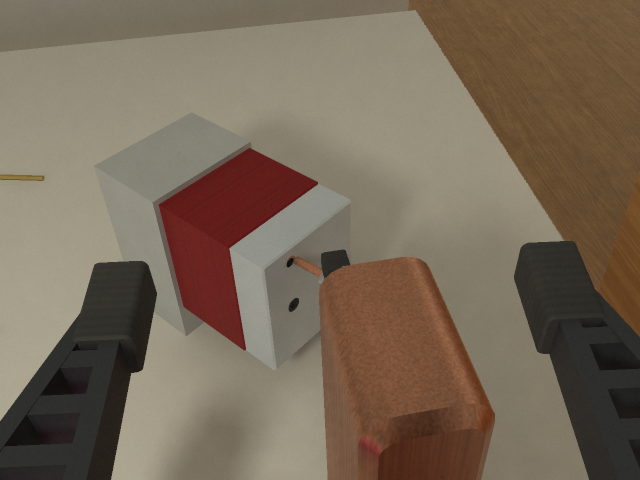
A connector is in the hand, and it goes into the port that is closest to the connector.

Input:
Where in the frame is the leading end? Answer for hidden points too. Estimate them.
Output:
(295, 259)

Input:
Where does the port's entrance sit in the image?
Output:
(290, 262)

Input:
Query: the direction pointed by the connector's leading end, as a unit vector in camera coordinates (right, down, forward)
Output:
[-0.76, -0.38, 0.53]

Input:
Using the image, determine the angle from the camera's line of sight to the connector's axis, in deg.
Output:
57.5 degrees

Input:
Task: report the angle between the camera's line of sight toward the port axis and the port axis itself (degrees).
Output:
58.3 degrees

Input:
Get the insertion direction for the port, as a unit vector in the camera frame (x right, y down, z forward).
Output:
[-0.75, -0.41, 0.51]

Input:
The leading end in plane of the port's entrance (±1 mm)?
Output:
Yes

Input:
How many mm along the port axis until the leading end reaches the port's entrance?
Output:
0 mm

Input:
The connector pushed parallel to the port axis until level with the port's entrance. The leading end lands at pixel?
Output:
(295, 259)

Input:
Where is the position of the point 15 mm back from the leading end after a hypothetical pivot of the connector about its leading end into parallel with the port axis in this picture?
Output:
(320, 274)

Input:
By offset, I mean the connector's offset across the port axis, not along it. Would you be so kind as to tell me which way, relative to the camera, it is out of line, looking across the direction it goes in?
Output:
Away from the camera

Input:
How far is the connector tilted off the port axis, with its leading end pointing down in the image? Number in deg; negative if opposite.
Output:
1.8

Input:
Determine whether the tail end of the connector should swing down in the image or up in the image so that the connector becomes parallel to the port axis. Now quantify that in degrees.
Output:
Down, 1.8 degrees
